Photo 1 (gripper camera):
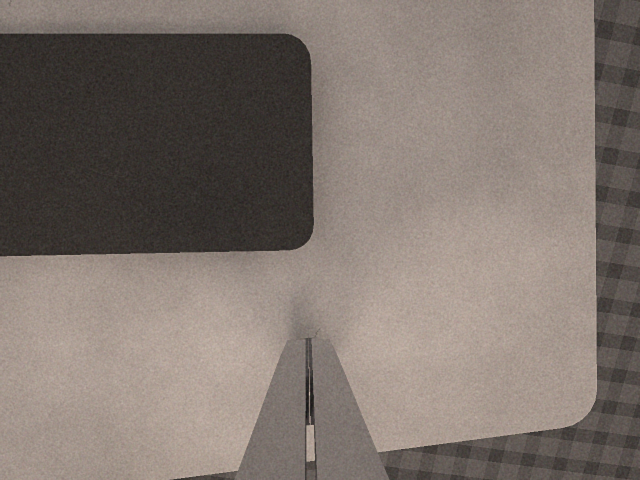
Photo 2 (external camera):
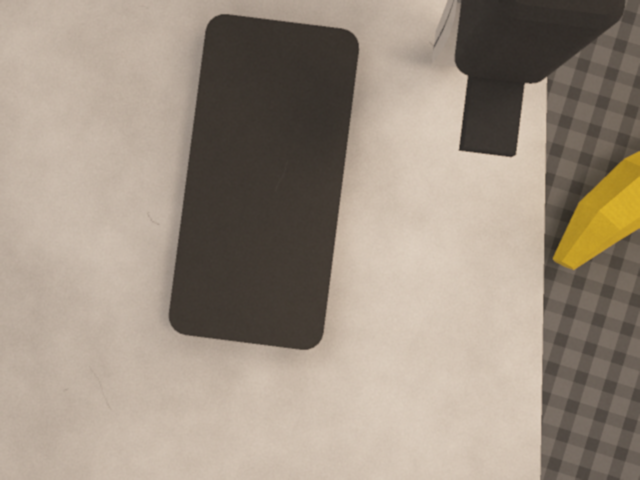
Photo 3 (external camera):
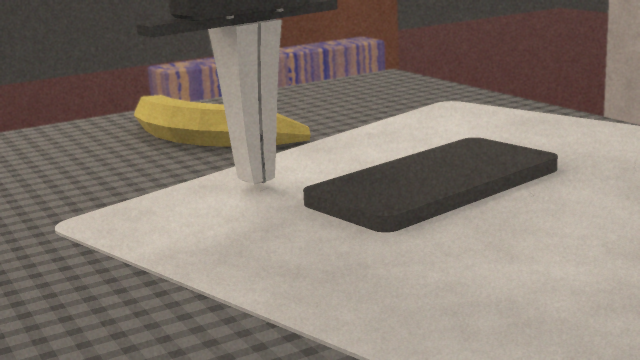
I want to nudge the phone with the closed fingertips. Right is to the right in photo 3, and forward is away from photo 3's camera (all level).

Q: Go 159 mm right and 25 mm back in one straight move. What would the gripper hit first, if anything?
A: The phone
